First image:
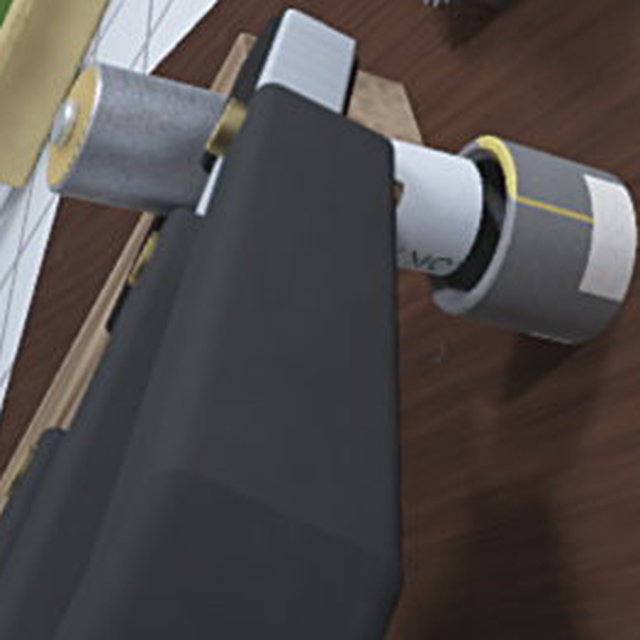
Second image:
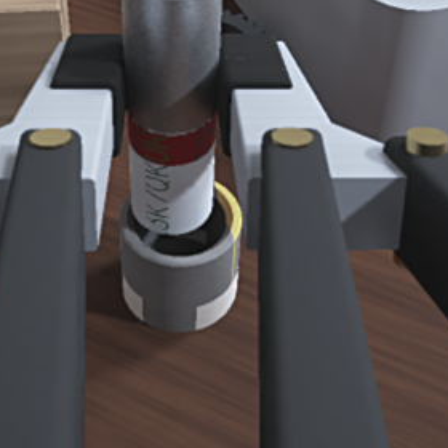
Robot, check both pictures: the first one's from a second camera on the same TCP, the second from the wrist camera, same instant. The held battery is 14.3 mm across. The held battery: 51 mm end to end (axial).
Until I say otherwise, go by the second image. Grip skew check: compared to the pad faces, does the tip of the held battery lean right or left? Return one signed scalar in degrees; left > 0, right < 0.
0

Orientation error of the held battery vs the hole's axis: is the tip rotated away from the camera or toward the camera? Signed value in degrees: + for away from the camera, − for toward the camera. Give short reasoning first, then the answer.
If it were straight, the held battery would be seen about 43° from end-on
It's seen about 40° from end-on
Its back end leans 43 - 40 = 3° toward the camera, so its tip points away from the camera
=> +3

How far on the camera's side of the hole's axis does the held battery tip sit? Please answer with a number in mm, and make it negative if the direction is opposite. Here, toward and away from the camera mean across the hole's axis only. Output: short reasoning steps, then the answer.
The second image: tip at (171, 203), hole at (180, 215)
The first image: tip at (453, 216), hole at (466, 222)
Let g be the gap along the axis, d the offset away from the second image's camera, and s the offset to the right in the second image
s ≈ -1.5 mm
In the second image it looks 2.0 mm out along the axis: 0.67 g + 0.74 d + 0.01 s = 2.0
In the first image it looks -0.3 mm across the axis (down is positive): -0.62 d - 0.79 s = -0.3
Solving: g = 0.4 mm, d = 2.4 mm
=> -2.4

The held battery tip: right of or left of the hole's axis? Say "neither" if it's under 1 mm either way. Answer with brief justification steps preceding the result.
Tip at (171, 203), hole at (180, 215)
Gap along the axis ≈ 0.5 mm
Pushed straight in, it lands at (171, 205)
Its miss has a component of 8.4 px left
Scale that way ≈ 5.64 px/mm
Offset = 8.4 / 5.64 = 1.5 mm
=> Left
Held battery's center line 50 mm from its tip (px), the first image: (70, 124)
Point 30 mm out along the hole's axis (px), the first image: (247, 161)
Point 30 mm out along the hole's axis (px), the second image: (181, 82)
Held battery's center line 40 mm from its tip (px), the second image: (171, 24)
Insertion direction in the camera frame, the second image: [-0.01, 0.80, 0.60]
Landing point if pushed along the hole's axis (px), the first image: (456, 217)
